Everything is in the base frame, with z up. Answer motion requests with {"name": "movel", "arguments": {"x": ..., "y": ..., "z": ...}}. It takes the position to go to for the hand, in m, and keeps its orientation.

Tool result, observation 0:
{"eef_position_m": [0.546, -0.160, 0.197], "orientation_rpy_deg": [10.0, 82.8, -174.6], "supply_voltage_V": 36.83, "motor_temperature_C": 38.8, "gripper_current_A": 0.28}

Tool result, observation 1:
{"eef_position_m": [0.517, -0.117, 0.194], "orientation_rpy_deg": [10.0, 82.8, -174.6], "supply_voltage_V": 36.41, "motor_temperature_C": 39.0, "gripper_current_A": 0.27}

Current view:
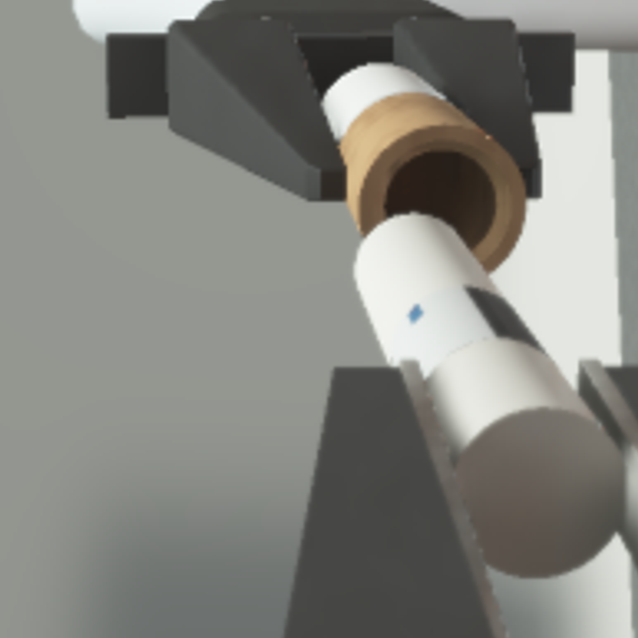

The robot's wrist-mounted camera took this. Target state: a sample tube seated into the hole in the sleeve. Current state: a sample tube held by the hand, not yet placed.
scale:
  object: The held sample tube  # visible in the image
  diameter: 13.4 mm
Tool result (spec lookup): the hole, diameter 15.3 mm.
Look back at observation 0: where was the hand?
[0.546, -0.160, 0.197]

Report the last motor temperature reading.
39.0 C
